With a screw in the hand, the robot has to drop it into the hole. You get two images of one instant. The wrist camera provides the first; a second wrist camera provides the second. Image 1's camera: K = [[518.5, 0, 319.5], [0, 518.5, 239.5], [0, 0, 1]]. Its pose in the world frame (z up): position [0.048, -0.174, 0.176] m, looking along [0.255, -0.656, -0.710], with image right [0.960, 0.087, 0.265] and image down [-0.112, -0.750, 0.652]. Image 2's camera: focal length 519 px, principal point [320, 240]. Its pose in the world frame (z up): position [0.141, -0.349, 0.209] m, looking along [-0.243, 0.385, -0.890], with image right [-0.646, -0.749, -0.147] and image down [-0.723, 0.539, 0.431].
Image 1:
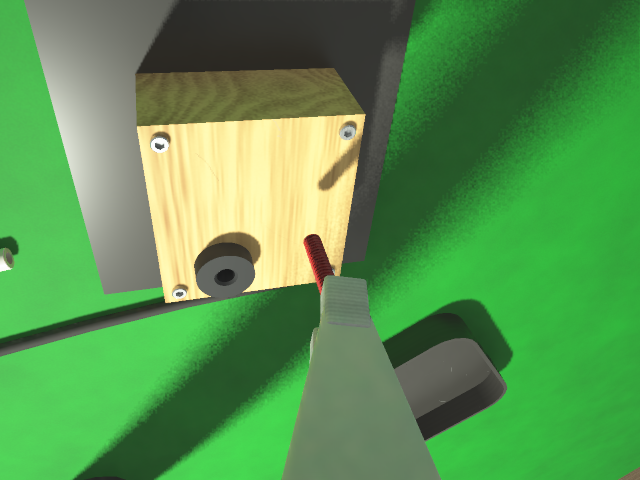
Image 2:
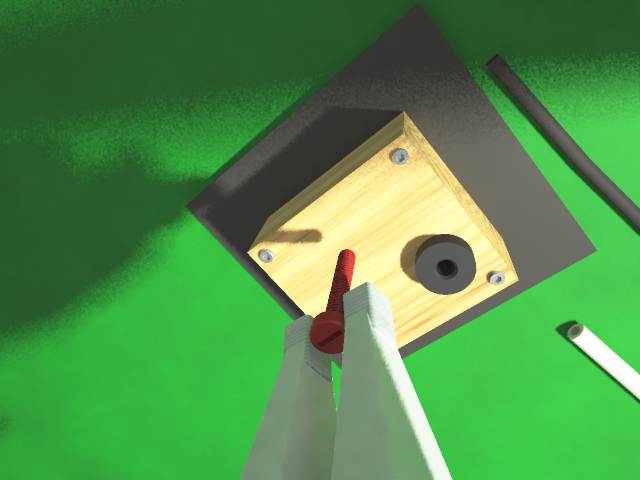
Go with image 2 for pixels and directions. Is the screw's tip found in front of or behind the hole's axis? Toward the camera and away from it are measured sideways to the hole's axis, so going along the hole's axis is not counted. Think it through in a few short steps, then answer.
Image 2: leading end at [347, 256], hole at [445, 269]
Image 1: leading end at [311, 240], hole at [226, 277]
Let g be the gap along the axis, d the offset away from image 2's camera, and s the offset to the right in image 2
s ≈ -33.4 mm
In image 2 it looks -8.3 mm out along the axis: 0.48 g + 0.86 d + 0.16 s = -8.3
In image 1 it looks -6.4 mm out along the axis: 0.72 g - 0.49 d + 0.5 s = -6.4
Solving: g = 8.7 mm, d = -8.3 mm
Answer: In front

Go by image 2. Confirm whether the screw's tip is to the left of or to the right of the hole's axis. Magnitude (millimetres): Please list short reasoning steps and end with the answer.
Leading end at [347, 256], hole at [445, 269]
Gap along the axis ≈ 8.6 mm
Pushed straight in, it lands at [349, 245]
Its miss has a component of 96.7 px to the left
Scale that way ≈ 2.89 px/mm
Offset = 96.7 / 2.89 = 33.5 mm
Answer: 33.5 mm left

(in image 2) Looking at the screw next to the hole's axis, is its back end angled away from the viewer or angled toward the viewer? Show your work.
If it were straight, the screw would be seen about 28° from end-on
It's seen about 30° from end-on
Its back end leans 30 - 28 = 2° away from the viewer, so its leading end points toward the viewer
Answer: Away
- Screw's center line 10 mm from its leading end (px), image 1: [319, 260]
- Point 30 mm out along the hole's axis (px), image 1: [239, 345]
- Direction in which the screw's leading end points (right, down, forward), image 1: [-0.24, -0.64, 0.73]
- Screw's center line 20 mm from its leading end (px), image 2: [340, 288]
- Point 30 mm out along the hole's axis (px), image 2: [452, 318]
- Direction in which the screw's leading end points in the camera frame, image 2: [0.15, -0.46, 0.87]
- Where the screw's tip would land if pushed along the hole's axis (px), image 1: [305, 223]
